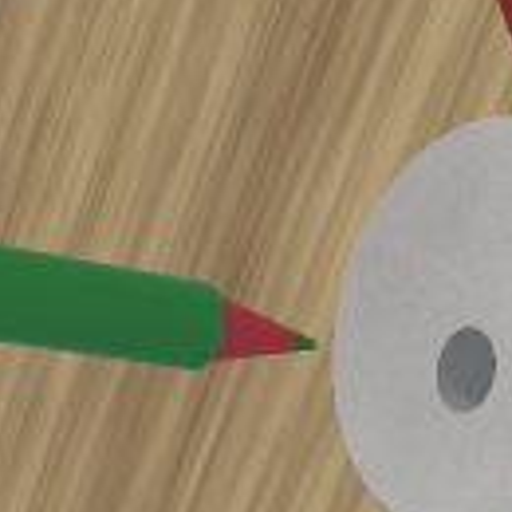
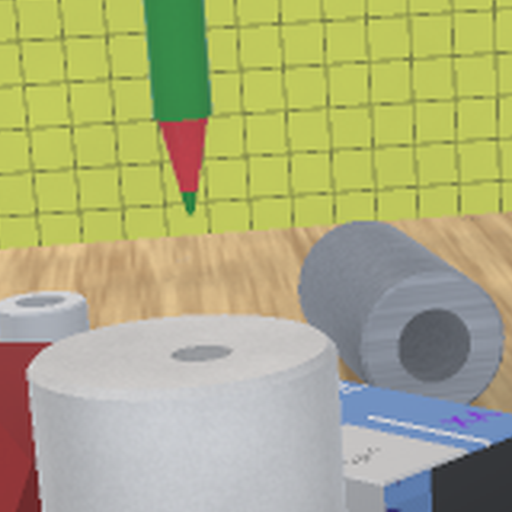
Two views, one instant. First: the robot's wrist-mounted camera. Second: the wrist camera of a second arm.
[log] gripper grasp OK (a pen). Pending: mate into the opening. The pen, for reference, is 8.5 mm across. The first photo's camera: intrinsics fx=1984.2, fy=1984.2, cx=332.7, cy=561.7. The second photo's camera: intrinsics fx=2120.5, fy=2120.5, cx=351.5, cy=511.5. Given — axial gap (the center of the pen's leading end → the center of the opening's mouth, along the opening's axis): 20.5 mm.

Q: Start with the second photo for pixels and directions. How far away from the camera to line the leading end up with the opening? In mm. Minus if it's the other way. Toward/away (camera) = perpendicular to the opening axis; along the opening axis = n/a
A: -0.1

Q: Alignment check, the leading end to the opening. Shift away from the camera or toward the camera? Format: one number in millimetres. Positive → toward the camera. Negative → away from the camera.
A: 0.1
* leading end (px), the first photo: x=314, y=345
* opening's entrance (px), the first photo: x=465, y=370
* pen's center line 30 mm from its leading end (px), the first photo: x=53, y=302
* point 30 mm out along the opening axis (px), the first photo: x=237, y=332
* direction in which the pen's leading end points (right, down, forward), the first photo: [0.77, 0.06, 0.63]
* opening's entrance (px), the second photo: x=201, y=353
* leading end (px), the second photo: x=190, y=215
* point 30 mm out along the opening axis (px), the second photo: x=185, y=149
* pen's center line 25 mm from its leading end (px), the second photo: x=176, y=38
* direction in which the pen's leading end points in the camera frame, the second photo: [0.05, 0.95, 0.32]
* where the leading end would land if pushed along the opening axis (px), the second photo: x=201, y=353
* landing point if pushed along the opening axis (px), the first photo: x=465, y=370
